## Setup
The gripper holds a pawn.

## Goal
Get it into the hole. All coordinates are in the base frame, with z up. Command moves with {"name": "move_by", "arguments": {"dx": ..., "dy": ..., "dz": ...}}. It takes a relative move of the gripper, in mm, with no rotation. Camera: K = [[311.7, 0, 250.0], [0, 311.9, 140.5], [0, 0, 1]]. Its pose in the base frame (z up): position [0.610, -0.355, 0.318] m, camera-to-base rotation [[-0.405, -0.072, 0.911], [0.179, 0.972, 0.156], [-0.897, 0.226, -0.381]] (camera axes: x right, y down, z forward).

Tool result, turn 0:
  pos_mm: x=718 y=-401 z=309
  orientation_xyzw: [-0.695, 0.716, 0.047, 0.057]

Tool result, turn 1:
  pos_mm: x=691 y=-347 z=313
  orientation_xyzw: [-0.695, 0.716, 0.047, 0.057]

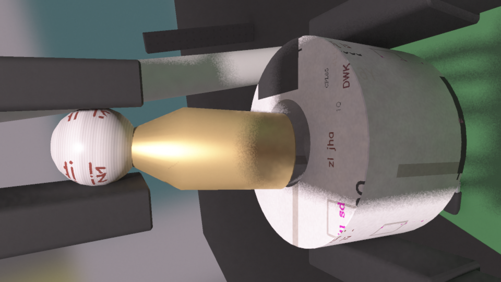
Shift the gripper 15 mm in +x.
{"name": "move_by", "arguments": {"dx": 15, "dy": 0, "dz": 0}}
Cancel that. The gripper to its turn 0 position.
{"name": "move_by", "arguments": {"dx": 27, "dy": -54, "dz": -4}}
